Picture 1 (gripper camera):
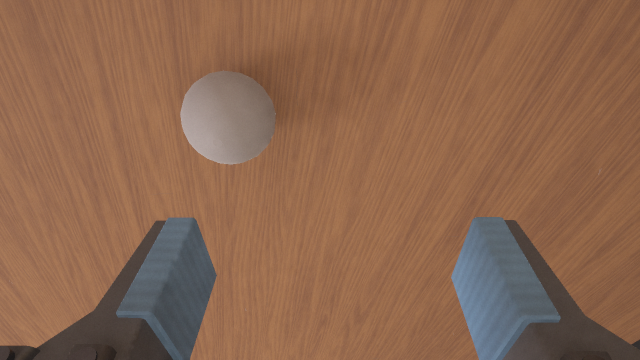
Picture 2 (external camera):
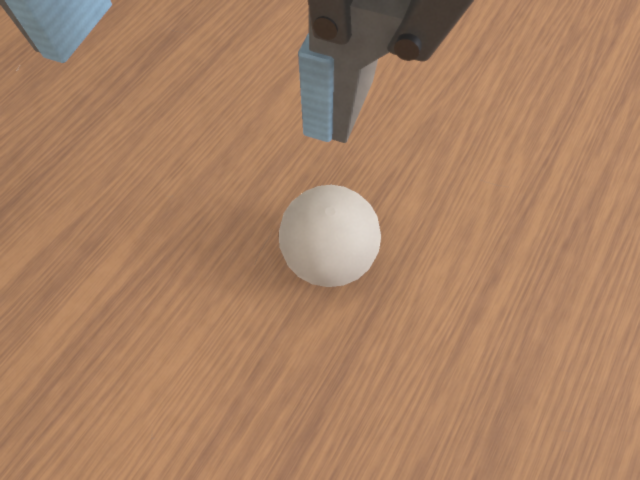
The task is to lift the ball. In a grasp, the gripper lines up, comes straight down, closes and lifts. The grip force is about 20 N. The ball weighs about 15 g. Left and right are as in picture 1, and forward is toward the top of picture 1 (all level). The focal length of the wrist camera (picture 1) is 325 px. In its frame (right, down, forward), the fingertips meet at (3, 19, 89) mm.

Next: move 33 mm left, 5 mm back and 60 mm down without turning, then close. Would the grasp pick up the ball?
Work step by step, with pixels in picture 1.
Open fingertips: (176, 145) and (335, 144)
Their height above the table: 18 mm
Way in: clear.
The fingers overlap it by 19 mm from their tips.
Width at the pads: 35 mm
Once gripped, the pads press on it about 10° from head-on.
Weight: about 15 g
Center of mass: (230, 118), 10 mm horizontally from the middle of where it's gripped
The pads can hold that.
Answer: Yes.
